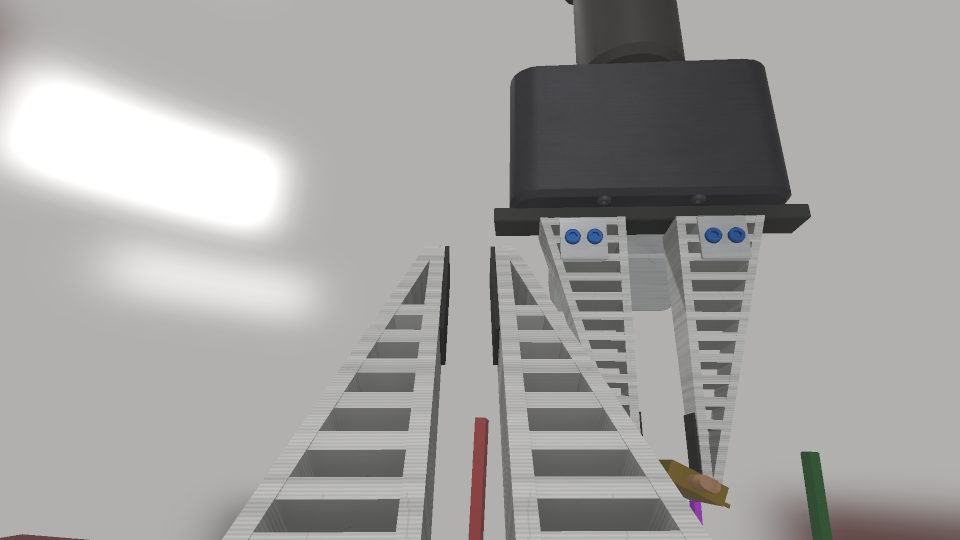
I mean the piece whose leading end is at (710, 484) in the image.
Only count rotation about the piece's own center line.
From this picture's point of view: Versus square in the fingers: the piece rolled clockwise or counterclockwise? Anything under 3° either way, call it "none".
Clockwise
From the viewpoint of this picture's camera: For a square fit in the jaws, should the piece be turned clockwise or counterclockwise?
Counterclockwise
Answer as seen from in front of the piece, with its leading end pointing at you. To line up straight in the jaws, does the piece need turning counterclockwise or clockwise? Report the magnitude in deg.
Counterclockwise, 25°
